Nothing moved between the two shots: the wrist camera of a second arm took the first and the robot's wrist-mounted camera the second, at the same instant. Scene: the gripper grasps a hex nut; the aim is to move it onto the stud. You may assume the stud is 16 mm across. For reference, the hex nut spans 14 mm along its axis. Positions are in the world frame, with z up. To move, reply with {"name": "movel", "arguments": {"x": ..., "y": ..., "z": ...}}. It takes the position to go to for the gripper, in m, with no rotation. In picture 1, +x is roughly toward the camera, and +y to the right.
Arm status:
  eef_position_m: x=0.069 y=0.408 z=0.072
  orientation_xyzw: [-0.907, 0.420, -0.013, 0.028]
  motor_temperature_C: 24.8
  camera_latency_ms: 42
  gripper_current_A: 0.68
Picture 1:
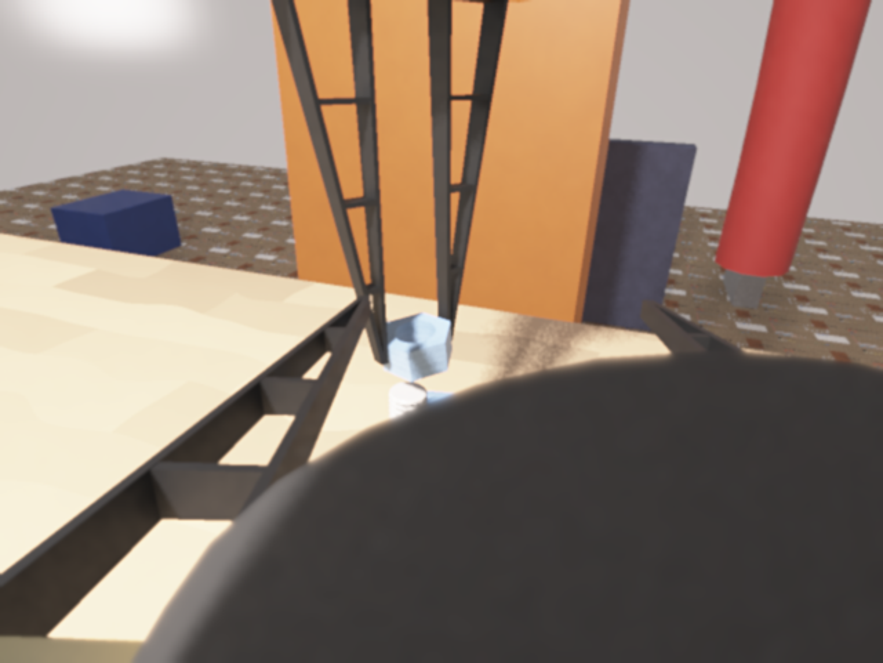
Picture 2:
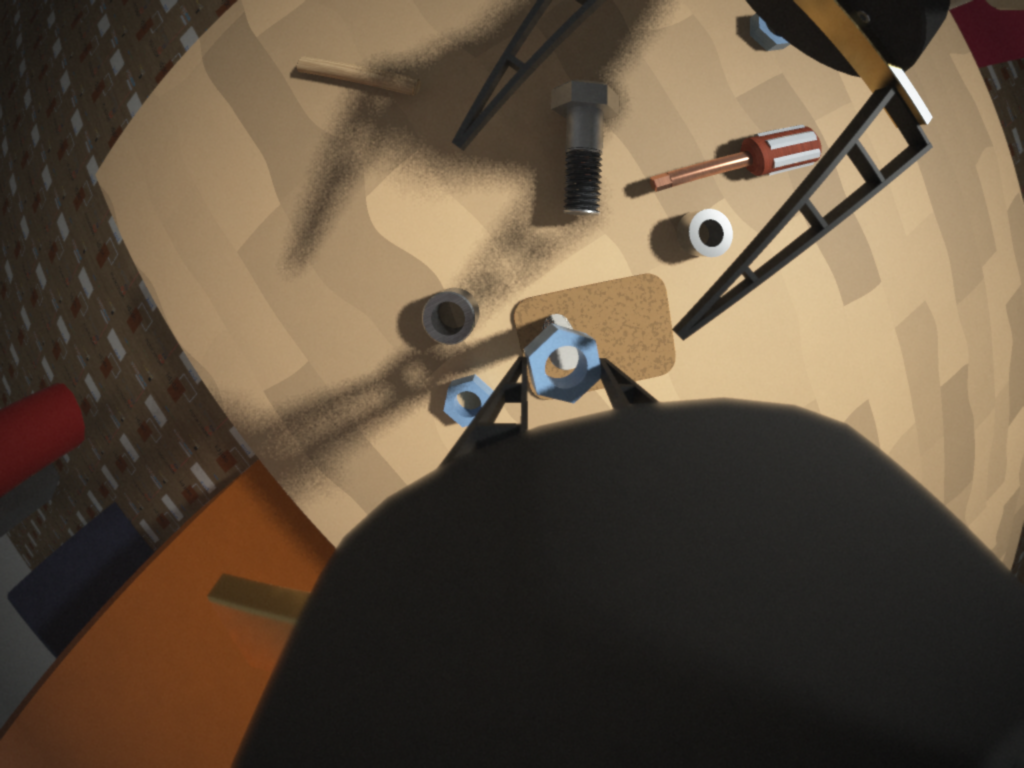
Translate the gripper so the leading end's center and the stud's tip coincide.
{"name": "movel", "arguments": {"x": 0.071, "y": 0.404, "z": 0.058}}
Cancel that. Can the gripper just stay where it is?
{"name": "movel", "arguments": {"x": 0.069, "y": 0.408, "z": 0.072}}
